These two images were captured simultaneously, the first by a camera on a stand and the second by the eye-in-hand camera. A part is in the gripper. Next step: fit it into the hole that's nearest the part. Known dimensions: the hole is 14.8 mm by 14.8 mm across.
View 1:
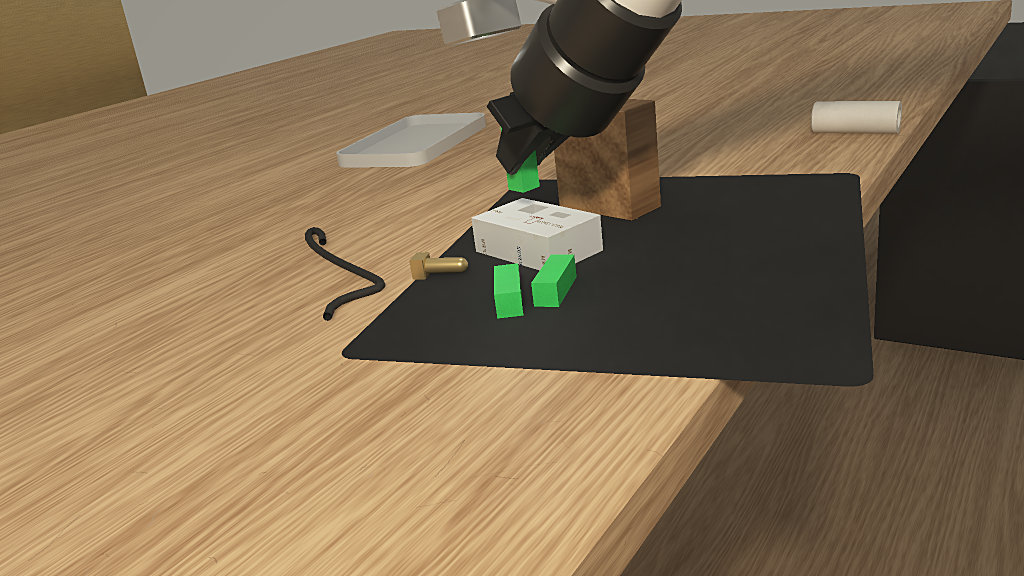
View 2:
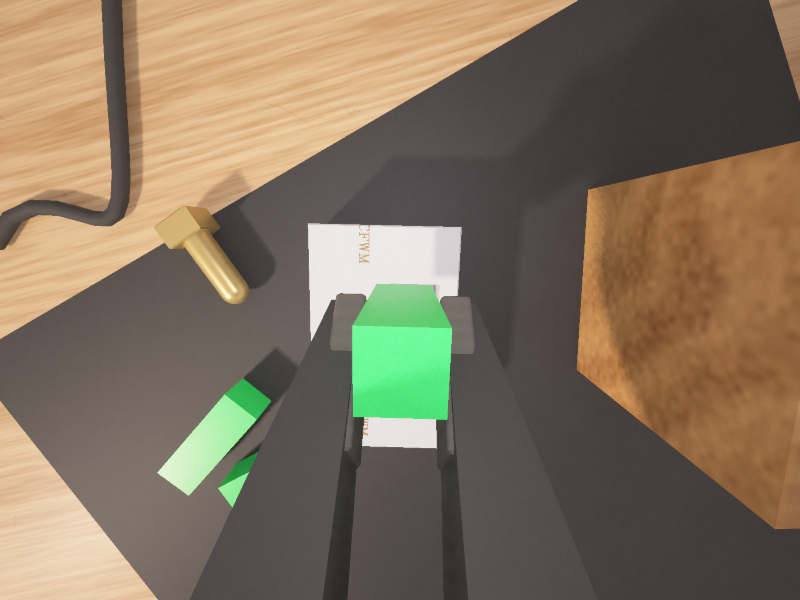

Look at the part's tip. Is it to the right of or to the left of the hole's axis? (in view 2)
Left
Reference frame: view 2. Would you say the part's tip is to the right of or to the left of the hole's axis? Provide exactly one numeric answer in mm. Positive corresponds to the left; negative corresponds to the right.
3
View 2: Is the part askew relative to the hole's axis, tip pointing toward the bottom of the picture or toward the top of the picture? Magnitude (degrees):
0°
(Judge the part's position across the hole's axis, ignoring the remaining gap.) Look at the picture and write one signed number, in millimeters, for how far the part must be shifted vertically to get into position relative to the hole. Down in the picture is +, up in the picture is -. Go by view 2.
+2 mm
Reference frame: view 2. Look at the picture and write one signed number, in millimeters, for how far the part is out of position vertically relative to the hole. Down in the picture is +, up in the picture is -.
-2 mm
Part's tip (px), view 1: (524, 188)
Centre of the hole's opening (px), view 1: (532, 208)
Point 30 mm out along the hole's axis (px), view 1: (527, 164)
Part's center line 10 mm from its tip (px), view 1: (522, 173)
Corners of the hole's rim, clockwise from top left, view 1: (516, 210), (533, 203), (549, 207), (532, 214)
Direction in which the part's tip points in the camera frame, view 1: [0.12, 0.91, 0.39]
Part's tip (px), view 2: (403, 311)
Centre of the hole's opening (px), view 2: (414, 308)
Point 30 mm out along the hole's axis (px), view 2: (418, 336)
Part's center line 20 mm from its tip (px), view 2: (402, 332)
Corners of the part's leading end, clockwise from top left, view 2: (376, 283), (431, 285), (429, 337), (375, 336)
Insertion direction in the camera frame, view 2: [0.01, -0.19, 0.98]
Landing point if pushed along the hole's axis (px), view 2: (403, 300)
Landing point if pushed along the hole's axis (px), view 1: (526, 209)
